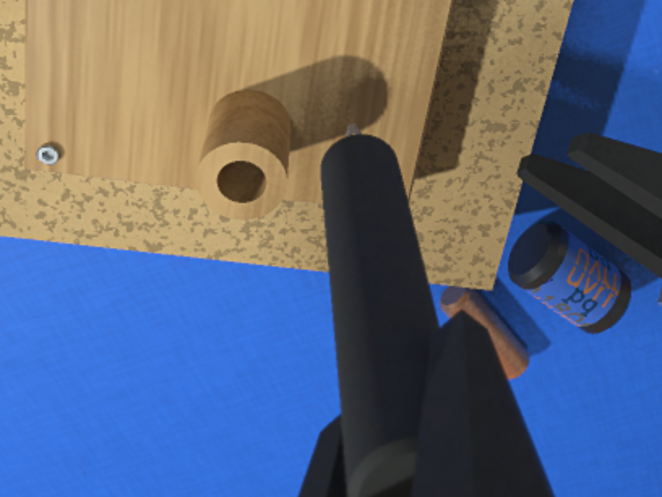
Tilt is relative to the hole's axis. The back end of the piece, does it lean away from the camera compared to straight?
No
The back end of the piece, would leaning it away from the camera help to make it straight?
Yes
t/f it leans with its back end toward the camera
true
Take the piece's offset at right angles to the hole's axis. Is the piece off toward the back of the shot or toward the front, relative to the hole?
Toward the front
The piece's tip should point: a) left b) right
b
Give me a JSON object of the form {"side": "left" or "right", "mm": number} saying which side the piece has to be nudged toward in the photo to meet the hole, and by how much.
{"side": "left", "mm": 21}
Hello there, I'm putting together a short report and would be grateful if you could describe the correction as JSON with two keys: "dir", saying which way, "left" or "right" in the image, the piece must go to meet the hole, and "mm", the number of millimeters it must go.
{"dir": "left", "mm": 21}
